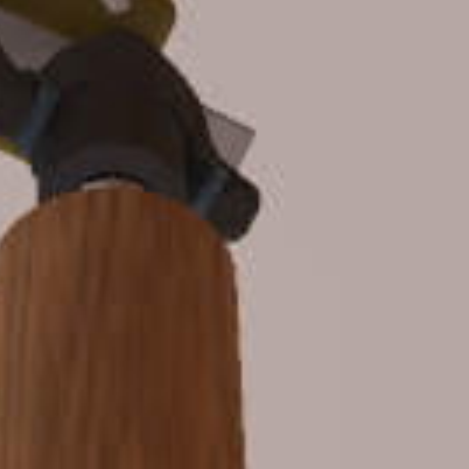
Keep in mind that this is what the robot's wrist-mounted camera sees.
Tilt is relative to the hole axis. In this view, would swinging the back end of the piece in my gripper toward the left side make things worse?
Yes
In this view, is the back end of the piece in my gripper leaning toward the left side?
Yes
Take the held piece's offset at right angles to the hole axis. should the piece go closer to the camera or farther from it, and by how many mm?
farther from the camera, 6.3 mm
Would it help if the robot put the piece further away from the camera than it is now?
Yes
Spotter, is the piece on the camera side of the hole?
Yes
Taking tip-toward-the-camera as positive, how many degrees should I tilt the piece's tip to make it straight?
-4 degrees
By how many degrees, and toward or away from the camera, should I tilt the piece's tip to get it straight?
4 degrees, away from the camera.
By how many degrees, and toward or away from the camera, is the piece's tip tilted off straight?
4 degrees, toward the camera.
